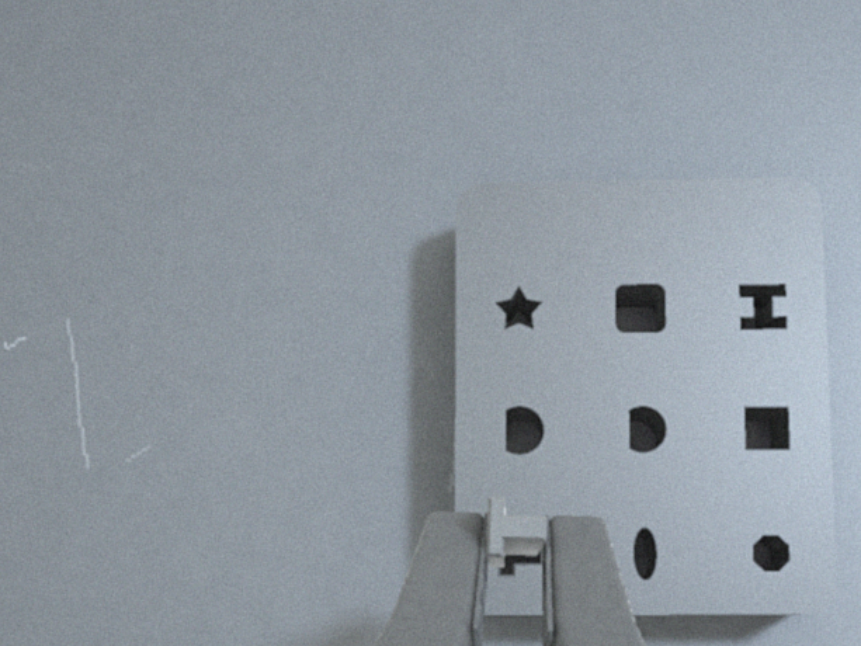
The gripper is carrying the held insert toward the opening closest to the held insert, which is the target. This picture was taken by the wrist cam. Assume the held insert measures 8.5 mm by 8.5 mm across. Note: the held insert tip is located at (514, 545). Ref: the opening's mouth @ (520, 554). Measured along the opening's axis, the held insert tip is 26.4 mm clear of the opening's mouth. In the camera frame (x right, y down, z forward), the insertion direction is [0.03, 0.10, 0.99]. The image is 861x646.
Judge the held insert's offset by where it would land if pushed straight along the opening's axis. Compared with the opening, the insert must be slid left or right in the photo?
Right
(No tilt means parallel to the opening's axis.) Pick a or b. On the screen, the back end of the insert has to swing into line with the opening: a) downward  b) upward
b
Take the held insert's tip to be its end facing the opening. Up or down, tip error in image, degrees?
Up 2.1°
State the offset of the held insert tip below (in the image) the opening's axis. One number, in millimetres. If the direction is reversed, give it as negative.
0.6
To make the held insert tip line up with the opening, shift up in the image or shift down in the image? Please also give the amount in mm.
0.6 mm up
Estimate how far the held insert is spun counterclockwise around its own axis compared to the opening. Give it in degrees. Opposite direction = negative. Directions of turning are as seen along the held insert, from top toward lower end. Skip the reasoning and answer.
-2.3
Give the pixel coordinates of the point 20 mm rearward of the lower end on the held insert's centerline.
(515, 538)
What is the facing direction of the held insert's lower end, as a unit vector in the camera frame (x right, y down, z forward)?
[0.01, 0.06, 1.00]
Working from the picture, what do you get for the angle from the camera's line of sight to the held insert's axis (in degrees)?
3.4
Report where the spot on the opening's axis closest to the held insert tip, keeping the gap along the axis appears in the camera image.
(520, 542)
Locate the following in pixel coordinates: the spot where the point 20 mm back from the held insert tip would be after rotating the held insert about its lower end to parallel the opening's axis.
(513, 534)
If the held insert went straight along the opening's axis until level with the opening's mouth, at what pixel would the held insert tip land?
(514, 556)
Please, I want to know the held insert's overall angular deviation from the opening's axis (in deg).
2.2
